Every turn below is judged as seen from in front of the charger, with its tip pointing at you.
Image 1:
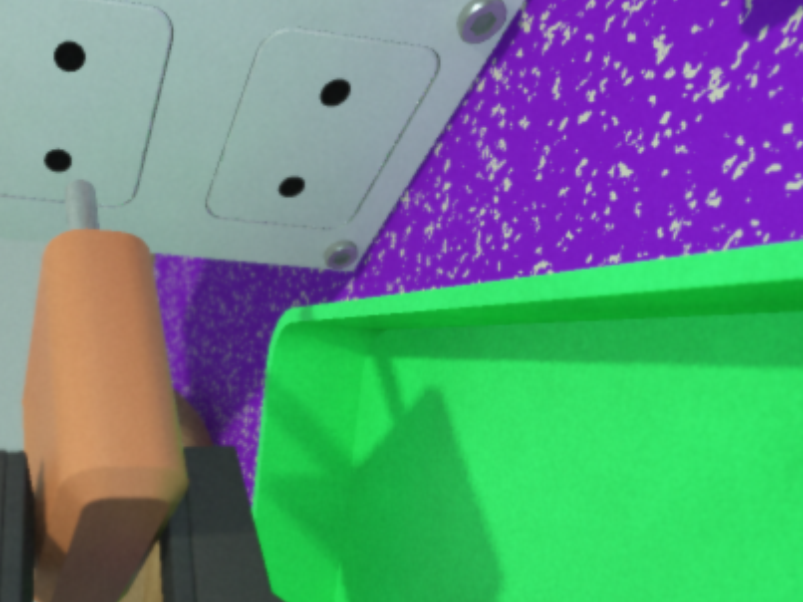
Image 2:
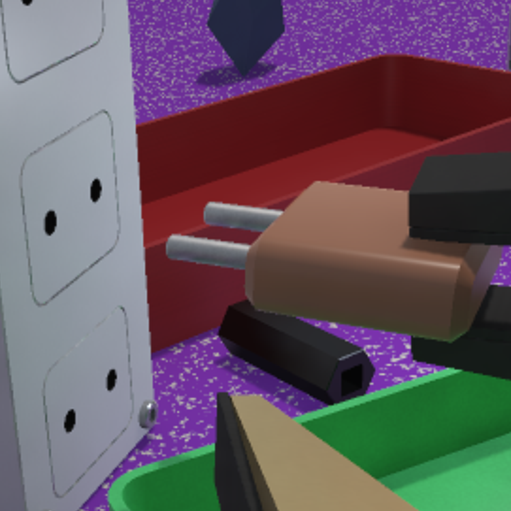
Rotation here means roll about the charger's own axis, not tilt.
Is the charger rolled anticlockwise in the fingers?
Yes
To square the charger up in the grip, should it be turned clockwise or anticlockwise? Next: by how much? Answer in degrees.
Clockwise, 10 degrees
